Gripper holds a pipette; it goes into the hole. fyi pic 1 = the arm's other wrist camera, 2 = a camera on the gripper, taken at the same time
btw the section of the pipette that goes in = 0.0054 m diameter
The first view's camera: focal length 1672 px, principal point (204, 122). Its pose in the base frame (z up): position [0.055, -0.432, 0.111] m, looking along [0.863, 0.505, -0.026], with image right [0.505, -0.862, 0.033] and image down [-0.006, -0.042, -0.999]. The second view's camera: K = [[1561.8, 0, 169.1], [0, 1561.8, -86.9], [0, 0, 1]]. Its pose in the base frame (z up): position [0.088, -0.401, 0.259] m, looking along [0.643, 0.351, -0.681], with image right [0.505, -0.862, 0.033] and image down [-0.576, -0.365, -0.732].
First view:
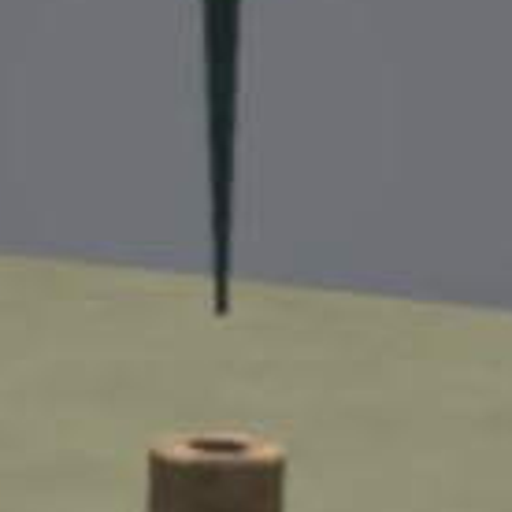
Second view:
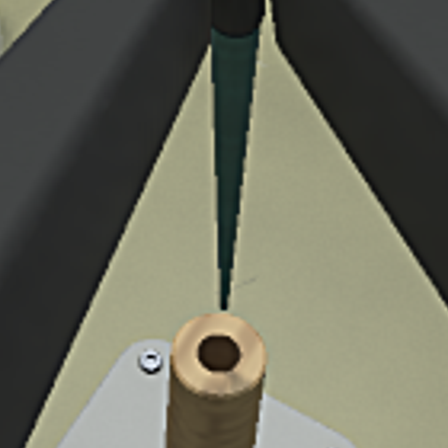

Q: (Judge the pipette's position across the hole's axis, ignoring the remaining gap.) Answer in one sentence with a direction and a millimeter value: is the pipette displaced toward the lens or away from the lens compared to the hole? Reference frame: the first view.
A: It is displaced 1.0 mm toward the lens.
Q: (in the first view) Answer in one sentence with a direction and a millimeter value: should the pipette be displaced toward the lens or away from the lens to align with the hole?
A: It should be displaced 1.0 mm away from the lens.
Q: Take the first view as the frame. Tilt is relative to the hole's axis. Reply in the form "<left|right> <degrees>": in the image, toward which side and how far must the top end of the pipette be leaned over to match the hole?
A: right 1.9
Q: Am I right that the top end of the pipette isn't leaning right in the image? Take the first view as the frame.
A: Yes
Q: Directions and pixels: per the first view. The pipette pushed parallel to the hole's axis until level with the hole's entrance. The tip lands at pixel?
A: (217, 448)
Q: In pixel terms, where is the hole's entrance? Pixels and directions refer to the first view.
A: (217, 445)
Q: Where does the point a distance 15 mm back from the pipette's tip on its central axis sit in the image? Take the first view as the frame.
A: (221, 153)
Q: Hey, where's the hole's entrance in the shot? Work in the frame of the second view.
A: (218, 353)
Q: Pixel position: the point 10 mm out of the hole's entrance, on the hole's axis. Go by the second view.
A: (223, 311)
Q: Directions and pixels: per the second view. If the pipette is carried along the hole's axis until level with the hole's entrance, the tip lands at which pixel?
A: (218, 360)
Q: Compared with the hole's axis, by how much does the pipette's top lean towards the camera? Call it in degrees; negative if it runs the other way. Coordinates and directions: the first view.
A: -0.8
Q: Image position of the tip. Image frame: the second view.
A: (224, 307)
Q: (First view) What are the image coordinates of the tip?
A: (221, 315)
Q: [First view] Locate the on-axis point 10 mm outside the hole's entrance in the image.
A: (221, 339)
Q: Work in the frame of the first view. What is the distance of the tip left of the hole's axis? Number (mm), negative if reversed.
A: 0.0
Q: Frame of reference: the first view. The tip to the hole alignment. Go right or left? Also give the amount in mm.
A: 0.0 mm
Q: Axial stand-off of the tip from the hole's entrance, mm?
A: 12.4 mm
